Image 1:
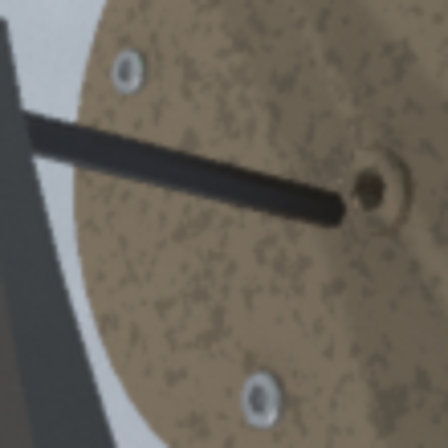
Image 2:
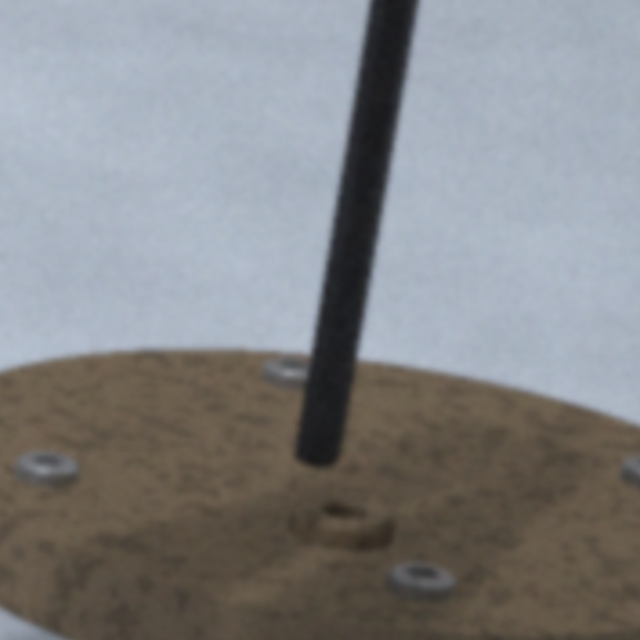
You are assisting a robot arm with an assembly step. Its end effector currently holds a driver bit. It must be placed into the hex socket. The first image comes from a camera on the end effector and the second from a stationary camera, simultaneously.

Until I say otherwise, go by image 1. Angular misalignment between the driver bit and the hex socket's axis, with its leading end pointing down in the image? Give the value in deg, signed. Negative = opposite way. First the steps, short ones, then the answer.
Leading end at [335, 211]
30 mm back along its center line: [74, 144]
If it were straight, that would be at [74, 144]
The difference has a component of 0.0 px up in the image
At about 13.94 px/mm, that's 0.0 / 13.94 = 0.0 mm
Its back end leans asin(0.0 / 30) = 0° that way
Answer: 0
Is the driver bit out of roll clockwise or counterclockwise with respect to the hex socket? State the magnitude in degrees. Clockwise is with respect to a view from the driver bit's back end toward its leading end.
Hard to tell from this view: somewhere between 3° clockwise and 31° counterclockwise. A closer look or another angle would help.
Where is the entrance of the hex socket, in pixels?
[368, 188]
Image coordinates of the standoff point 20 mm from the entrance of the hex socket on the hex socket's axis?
[204, 145]
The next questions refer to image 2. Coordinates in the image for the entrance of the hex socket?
[344, 510]
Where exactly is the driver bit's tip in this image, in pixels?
[316, 462]
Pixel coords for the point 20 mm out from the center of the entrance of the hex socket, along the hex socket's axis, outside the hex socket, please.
[393, 229]
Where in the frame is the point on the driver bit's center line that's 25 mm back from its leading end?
[376, 106]
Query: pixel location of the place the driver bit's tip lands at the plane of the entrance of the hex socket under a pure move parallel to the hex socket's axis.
[308, 506]
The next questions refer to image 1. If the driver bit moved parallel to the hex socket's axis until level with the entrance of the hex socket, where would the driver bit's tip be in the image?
[360, 217]
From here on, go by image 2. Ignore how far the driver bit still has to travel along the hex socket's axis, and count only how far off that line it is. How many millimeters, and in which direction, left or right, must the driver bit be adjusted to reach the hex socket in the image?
2.4 mm, right
